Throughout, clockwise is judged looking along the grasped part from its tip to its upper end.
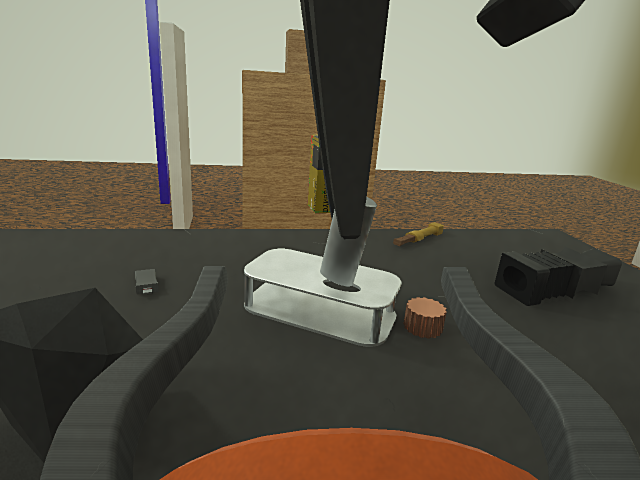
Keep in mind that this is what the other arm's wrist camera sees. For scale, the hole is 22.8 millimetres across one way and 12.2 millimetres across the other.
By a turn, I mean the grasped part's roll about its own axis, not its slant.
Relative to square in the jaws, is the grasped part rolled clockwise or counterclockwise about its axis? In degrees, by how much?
counterclockwise, 28 degrees
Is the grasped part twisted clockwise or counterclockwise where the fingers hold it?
counterclockwise
